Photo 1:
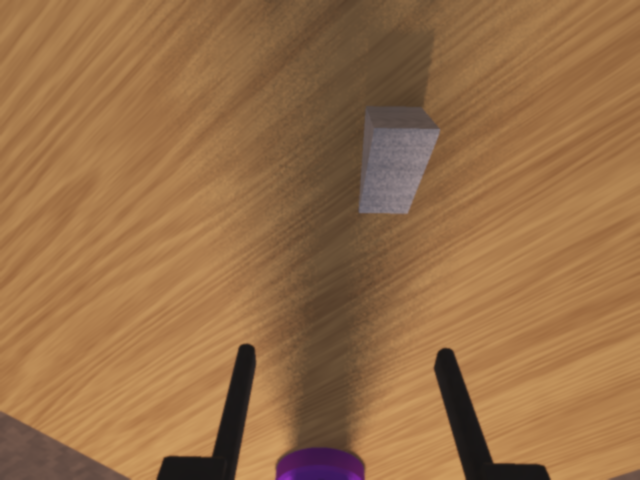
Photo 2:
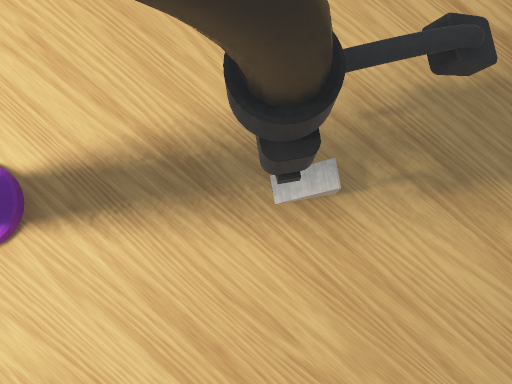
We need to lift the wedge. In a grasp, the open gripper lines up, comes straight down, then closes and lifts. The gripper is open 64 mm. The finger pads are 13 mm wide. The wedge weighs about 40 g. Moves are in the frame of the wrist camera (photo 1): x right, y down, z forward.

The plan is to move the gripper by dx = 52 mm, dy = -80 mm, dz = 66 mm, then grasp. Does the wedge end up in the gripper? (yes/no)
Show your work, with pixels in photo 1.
Open fingertips: (375, 164) and (496, 167)
Their height above the table: 23 mm
Way in: a finger hits the wedge at (371, 160).
Answer: no
